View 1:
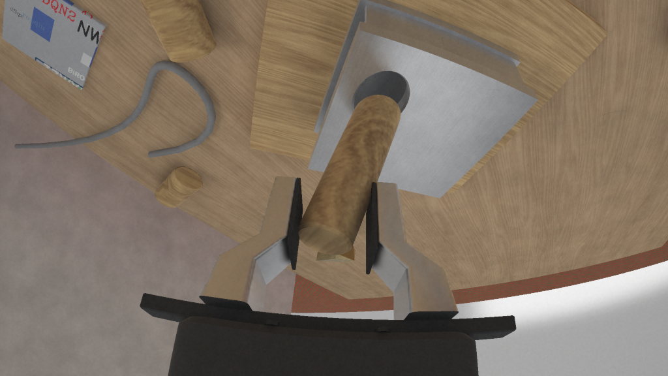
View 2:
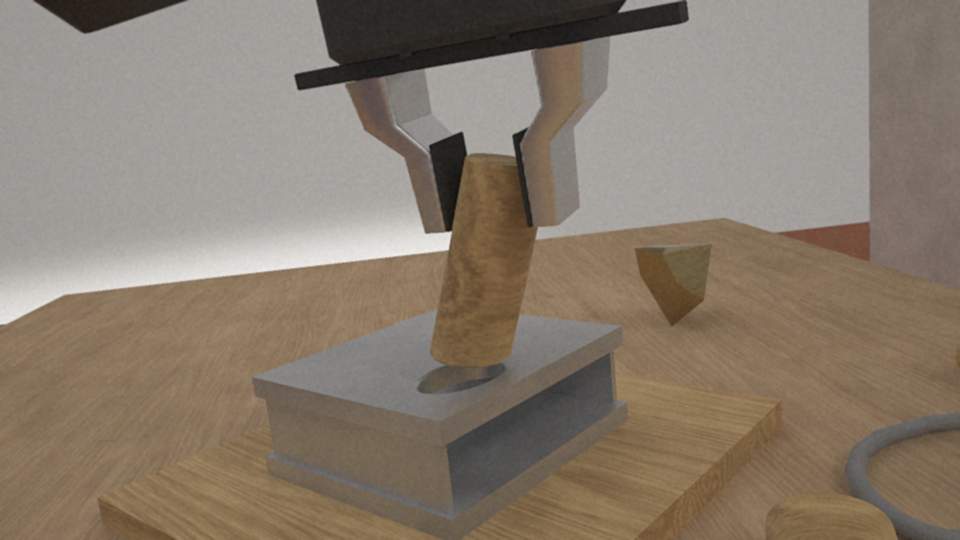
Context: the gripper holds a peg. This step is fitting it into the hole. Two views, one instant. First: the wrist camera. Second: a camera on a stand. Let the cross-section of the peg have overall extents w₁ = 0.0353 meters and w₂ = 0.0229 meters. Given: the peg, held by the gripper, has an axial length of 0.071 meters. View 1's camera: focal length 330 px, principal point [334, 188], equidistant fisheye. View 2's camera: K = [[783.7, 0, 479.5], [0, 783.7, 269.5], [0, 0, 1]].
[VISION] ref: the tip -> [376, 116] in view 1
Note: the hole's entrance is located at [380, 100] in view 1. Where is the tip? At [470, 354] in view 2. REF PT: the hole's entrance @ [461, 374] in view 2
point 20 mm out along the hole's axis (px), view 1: [380, 129]
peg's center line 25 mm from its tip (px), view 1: [360, 154]
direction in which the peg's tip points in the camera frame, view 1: [0.37, -0.82, 0.44]
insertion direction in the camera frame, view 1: [0.08, -0.85, 0.53]
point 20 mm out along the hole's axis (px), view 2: [455, 320]
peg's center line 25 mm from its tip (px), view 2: [483, 288]
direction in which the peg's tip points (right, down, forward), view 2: [-0.19, 0.95, 0.26]
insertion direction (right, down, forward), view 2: [0.10, 0.98, 0.19]
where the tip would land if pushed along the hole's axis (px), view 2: [472, 369]
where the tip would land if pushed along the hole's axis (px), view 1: [376, 108]
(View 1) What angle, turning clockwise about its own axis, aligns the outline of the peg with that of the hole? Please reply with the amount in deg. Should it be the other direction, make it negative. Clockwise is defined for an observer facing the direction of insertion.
-4
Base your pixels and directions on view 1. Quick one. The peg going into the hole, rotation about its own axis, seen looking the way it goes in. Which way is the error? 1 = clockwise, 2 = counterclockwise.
1
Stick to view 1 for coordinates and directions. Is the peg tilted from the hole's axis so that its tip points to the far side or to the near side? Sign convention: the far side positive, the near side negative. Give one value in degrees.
-1
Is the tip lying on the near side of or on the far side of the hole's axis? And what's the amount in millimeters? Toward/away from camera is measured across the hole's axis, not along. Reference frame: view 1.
far side, 5.4 mm
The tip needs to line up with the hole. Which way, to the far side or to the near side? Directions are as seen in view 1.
near side
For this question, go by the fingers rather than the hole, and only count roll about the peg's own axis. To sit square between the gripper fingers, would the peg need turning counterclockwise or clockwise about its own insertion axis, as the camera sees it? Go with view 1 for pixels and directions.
Counterclockwise
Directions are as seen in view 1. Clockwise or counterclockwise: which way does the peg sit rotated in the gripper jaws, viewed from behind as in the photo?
Clockwise
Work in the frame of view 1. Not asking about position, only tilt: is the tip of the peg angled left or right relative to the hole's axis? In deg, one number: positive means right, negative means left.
+17
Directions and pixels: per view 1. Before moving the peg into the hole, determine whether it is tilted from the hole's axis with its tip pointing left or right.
right
